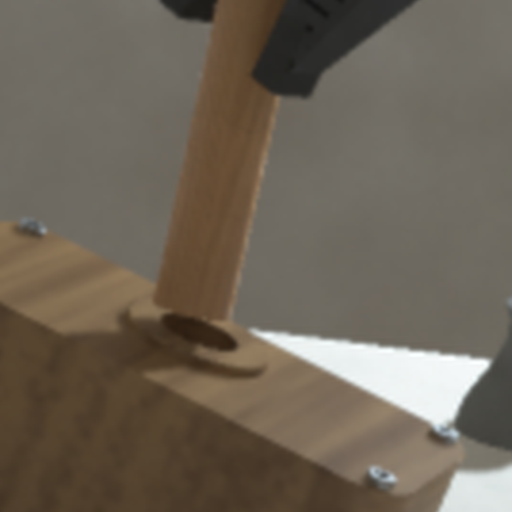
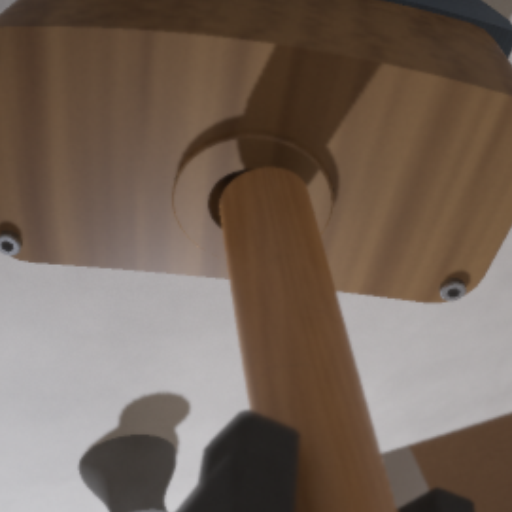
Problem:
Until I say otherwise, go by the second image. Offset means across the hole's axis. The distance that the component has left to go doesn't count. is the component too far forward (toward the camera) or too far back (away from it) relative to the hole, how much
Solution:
too far forward, 4.2 mm
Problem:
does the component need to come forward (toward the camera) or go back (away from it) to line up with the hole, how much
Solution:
back, 4.2 mm
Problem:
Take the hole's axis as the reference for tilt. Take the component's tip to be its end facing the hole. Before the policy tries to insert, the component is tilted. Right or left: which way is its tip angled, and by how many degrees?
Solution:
Left, 10.6 degrees
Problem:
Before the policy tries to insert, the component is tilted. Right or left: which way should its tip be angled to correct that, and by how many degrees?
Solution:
Right, 10.6 degrees
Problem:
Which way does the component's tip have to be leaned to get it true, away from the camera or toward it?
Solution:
Away
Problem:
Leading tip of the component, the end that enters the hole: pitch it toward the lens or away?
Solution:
Away
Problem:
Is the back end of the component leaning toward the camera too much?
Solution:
No
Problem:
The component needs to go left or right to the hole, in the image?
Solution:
Left
